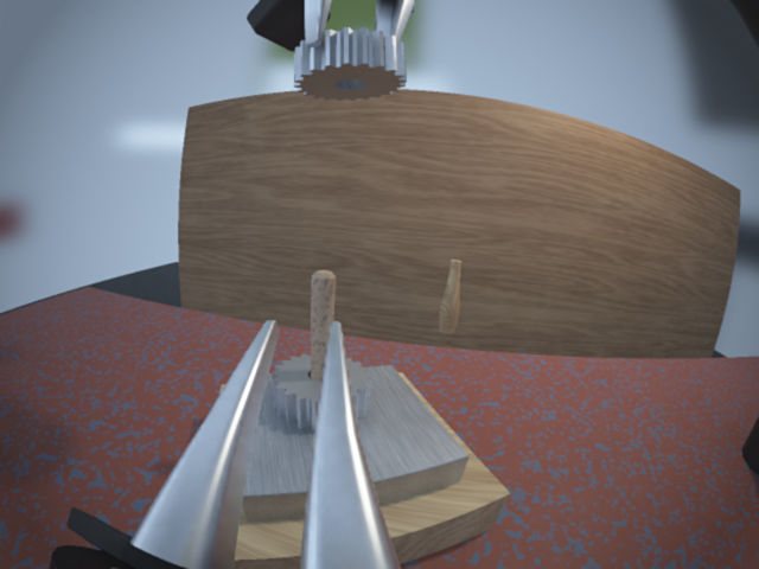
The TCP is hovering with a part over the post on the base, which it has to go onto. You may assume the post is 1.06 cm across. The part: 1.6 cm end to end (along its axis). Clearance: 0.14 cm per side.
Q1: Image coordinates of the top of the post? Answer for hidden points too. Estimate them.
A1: x=324, y=271
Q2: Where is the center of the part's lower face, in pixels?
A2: x=350, y=84
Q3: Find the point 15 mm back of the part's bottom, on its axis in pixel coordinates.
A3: x=349, y=55
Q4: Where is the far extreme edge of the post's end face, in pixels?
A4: x=324, y=270
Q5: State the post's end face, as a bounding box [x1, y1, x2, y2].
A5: [316, 270, 331, 273]
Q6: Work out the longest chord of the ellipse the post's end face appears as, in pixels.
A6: 15 px
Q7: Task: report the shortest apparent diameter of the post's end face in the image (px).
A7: 3 px
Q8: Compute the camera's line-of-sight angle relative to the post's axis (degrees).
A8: 79°
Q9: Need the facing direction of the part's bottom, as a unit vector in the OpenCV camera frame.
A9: [0.02, 0.96, 0.29]
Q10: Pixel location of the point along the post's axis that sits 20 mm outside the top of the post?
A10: x=326, y=225
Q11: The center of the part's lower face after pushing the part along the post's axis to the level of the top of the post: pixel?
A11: x=334, y=273
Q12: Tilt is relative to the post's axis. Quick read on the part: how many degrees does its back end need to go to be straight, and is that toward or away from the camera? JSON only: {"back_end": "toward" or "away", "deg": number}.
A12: {"back_end": "away", "deg": 3}
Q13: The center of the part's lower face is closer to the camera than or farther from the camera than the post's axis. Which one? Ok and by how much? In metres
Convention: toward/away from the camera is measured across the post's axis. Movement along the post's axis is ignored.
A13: Hard to tell from this view: probably between 0.0040 m closer and 0.0080 m farther. A closer look or another angle would help.
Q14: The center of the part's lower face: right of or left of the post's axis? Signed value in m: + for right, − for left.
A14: 0.0047
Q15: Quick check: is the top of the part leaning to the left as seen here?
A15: Yes.
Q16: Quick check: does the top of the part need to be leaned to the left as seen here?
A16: No.
